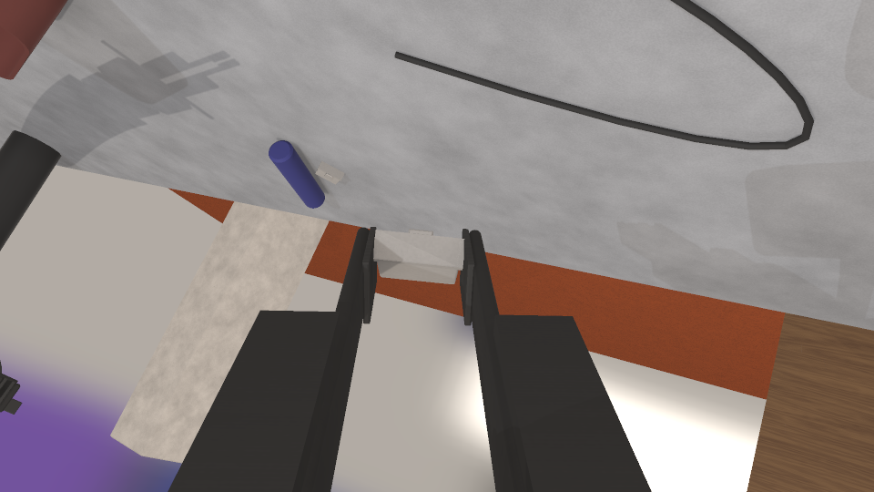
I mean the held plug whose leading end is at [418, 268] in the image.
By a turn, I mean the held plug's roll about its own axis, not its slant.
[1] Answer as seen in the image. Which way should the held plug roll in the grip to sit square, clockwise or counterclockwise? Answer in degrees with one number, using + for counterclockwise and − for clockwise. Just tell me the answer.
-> 5

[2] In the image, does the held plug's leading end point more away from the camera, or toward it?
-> away

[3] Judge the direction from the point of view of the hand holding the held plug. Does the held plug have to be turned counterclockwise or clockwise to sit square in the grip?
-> counterclockwise

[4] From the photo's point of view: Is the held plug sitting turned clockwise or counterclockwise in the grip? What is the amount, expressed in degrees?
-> 5° clockwise
